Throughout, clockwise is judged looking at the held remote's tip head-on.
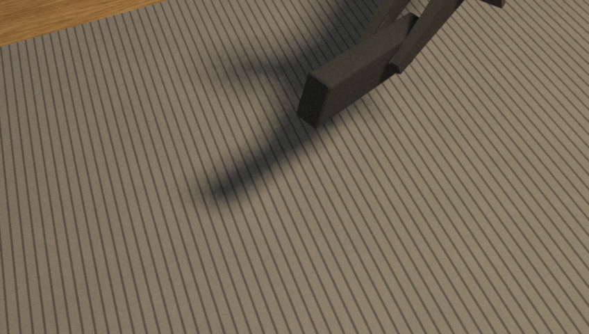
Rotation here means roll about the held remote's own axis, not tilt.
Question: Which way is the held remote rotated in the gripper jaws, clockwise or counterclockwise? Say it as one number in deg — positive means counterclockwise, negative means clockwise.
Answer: -11.1
